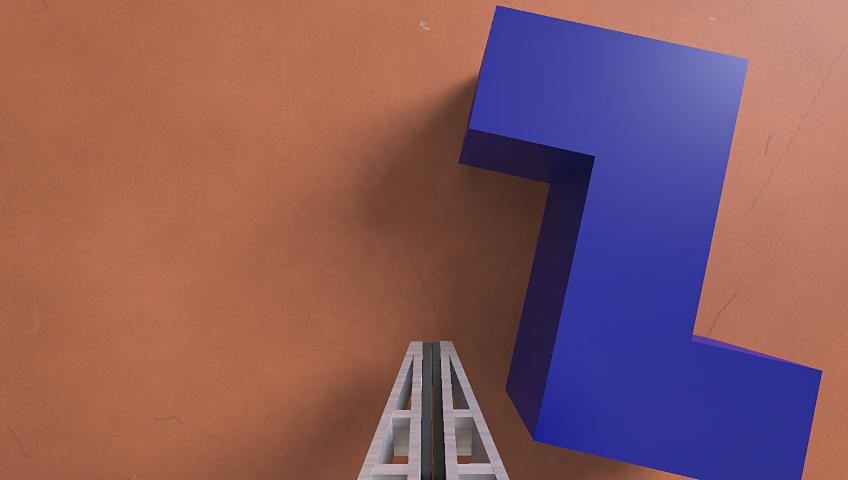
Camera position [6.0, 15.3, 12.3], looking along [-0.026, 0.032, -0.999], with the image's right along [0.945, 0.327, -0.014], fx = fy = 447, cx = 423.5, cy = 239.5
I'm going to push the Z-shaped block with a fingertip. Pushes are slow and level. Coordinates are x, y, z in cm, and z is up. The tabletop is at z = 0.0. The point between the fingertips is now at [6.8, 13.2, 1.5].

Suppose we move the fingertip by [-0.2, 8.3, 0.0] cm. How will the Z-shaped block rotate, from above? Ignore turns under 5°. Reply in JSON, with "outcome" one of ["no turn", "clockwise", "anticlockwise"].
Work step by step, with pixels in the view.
The push goes from [431, 351] to [533, 27].
In the view, it goes mostly up.
The center of mass is at [608, 249].
The push's line passes left of the center of mass.
Pushing up, left of the center of mass, turns it clockwise.
Answer: {"outcome": "clockwise"}

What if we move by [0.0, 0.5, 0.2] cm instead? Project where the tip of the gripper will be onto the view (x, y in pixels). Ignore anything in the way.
[438, 333]

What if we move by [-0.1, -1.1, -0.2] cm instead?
[413, 394]

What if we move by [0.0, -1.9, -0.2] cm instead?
[406, 424]
